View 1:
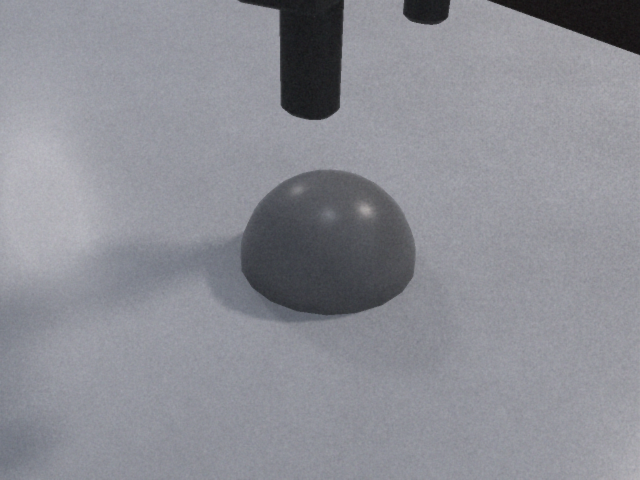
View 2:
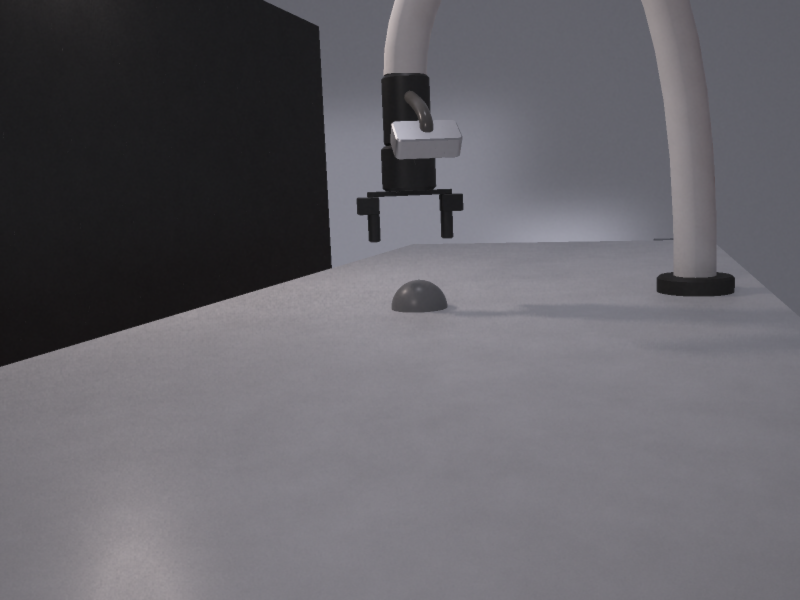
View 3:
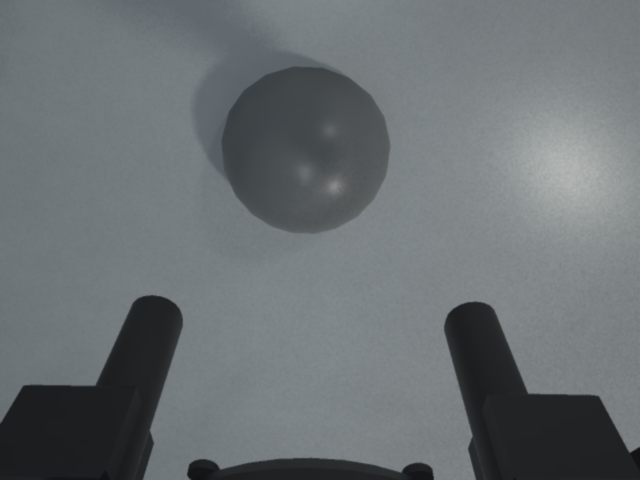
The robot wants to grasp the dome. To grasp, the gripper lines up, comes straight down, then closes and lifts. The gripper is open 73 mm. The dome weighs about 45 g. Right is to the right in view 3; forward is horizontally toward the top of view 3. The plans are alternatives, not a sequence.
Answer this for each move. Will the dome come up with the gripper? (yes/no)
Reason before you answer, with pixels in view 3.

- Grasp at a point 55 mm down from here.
Open fingertips: (218, 207) and (414, 211)
Their height above the table: 24 mm
Way in: clear.
The fingers overlap it by 8 mm from their tips.
They meet a corner or a slope.
That's too steep for friction to hold.
Answer: no

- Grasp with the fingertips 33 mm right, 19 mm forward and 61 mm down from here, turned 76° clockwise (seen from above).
Open fingertips: (393, 54) and (417, 236)
Their height above the table: 18 mm
Way in: clear.
Between the pads: nothing. They close 2 mm to the side of it.
Answer: no
